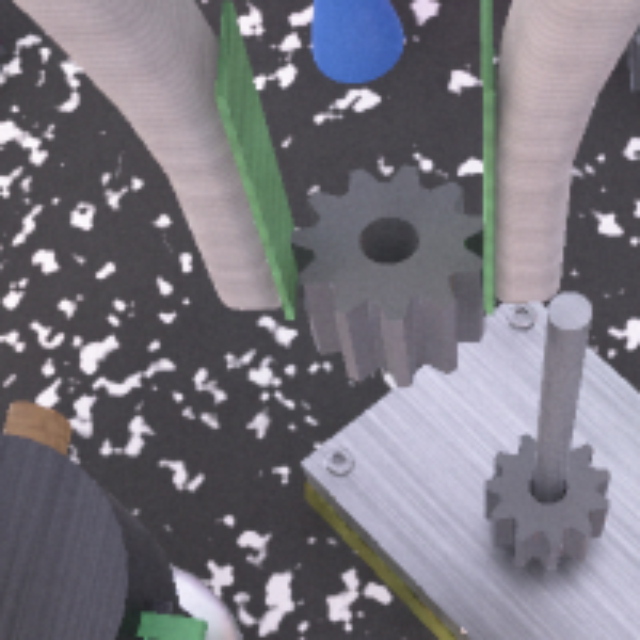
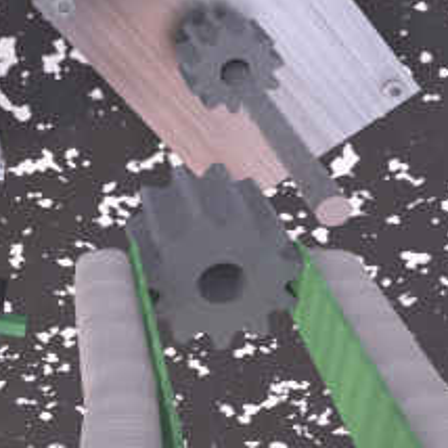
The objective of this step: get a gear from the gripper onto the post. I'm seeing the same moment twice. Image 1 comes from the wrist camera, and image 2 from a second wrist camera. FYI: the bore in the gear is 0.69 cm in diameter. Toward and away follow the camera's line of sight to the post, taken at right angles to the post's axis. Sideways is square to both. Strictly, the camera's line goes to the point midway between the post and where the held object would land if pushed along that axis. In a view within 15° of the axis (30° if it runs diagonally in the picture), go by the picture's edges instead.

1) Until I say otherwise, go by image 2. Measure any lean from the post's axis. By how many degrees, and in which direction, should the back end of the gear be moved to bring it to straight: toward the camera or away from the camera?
2.2°, away from the camera

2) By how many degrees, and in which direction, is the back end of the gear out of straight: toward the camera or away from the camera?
2.2°, toward the camera

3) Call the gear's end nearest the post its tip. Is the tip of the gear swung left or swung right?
It's swung left.

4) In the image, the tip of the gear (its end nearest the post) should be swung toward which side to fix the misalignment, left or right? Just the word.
right

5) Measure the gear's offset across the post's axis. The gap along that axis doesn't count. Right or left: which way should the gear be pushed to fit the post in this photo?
It should be pushed to the right.

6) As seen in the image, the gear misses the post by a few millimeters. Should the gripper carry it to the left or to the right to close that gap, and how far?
To the right, 19.6 mm
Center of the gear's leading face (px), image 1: [398, 313]
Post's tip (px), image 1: [569, 311]
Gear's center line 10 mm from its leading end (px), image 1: [389, 246]
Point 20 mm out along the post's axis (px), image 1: [586, 174]
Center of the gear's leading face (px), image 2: [197, 225]
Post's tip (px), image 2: [334, 211]
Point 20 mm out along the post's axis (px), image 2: [420, 332]
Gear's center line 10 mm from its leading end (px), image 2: [220, 278]
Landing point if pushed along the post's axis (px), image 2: [194, 217]
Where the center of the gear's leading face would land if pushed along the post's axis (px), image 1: [399, 322]

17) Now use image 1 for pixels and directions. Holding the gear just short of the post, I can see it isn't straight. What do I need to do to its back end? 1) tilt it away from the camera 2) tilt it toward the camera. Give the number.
2

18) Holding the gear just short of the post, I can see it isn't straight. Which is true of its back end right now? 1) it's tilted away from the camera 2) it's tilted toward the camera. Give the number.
1
